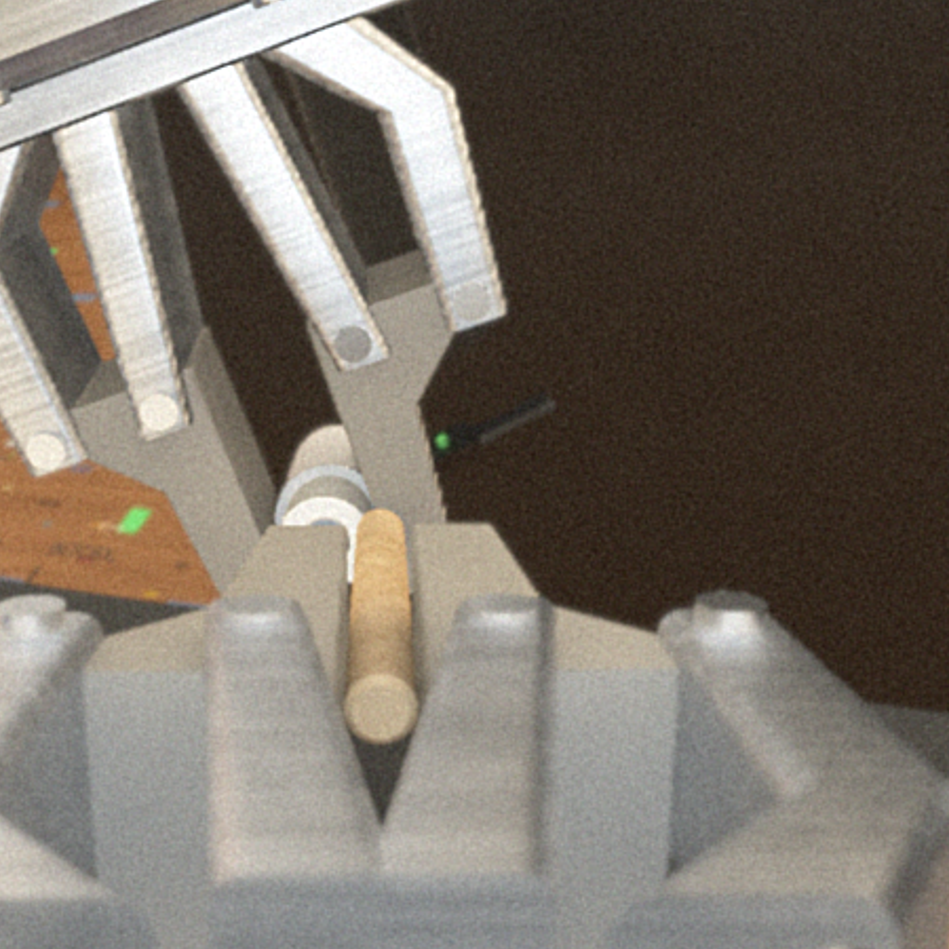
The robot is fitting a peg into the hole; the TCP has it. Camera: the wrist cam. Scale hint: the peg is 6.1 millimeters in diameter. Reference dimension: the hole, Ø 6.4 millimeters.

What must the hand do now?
Move the peg 7.1 mm left and 1.9 mm toward the bottom of the picture. Then guide it straight in.
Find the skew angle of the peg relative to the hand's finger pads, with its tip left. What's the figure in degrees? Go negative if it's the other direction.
0
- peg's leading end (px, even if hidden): (380,531)
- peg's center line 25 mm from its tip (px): (380,588)
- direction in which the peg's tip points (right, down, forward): [0.00, -0.26, 0.97]
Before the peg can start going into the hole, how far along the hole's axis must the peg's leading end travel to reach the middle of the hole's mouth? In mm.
Hard to tell from nearly end-on: about 0 to 8 mm. A look from the side would help.
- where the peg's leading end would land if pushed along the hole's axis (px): (380,530)
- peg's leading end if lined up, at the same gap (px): (325,545)
